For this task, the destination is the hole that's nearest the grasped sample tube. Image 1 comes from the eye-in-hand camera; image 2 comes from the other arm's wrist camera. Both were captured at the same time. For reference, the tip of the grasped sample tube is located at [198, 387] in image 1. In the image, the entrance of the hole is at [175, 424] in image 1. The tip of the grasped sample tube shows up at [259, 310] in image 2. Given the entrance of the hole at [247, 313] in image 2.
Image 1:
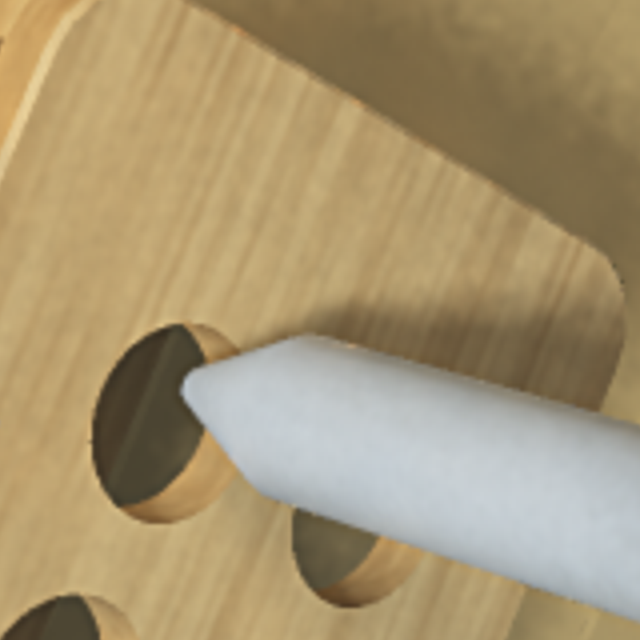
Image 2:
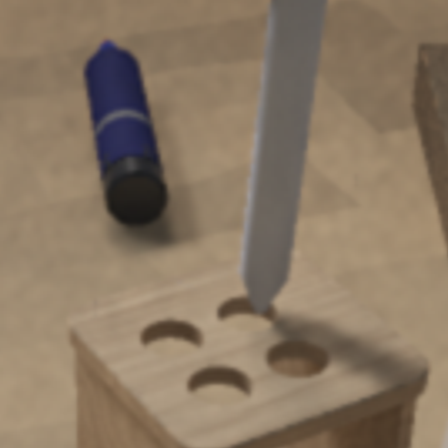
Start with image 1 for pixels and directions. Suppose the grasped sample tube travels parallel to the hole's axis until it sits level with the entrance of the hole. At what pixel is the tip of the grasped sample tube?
[195, 386]
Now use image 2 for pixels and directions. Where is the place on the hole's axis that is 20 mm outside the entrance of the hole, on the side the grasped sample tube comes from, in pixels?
[254, 214]
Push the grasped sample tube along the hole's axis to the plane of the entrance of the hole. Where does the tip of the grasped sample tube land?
[259, 311]
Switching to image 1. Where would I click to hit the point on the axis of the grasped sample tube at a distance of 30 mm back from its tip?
[624, 518]
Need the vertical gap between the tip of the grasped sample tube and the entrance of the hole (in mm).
0.2 mm
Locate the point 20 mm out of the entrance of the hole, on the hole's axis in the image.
[428, 512]
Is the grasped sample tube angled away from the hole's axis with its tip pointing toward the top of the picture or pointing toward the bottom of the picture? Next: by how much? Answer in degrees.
Down, 1 degree
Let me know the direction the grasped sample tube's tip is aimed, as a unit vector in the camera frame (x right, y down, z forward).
[-0.70, -0.23, 0.68]
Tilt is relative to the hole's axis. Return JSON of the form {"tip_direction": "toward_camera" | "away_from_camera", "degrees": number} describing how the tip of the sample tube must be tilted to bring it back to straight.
{"tip_direction": "away_from_camera", "degrees": 3}
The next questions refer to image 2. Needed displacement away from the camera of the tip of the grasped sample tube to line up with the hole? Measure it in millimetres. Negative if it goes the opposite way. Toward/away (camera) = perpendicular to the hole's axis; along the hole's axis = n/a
-1.0
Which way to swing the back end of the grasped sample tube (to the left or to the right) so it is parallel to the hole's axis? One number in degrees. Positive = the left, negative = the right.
3
